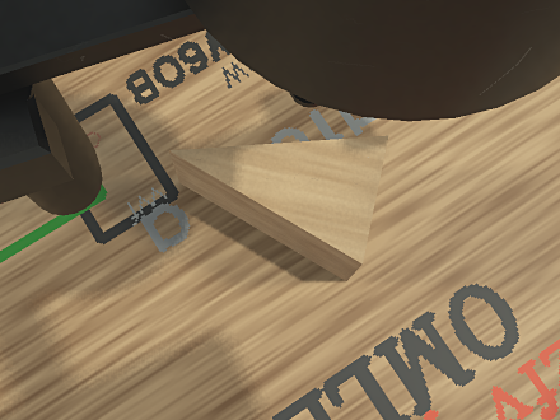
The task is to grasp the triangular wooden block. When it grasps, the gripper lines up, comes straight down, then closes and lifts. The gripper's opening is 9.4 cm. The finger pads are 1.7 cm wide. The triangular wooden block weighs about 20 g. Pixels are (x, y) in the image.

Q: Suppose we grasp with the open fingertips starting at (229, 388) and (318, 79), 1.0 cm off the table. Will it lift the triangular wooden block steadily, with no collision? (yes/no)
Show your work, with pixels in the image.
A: Way in: clear.
The fingers overlap it by 2.4 cm from their tips.
Width at the pads: 2.0 cm
Once gripped, the pads press on it about 20° from head-on.
Weight: about 20 g
Center of mass: (302, 197), 0.5 cm horizontally from the middle of where it's gripped
The pads can hold that.
Answer: yes
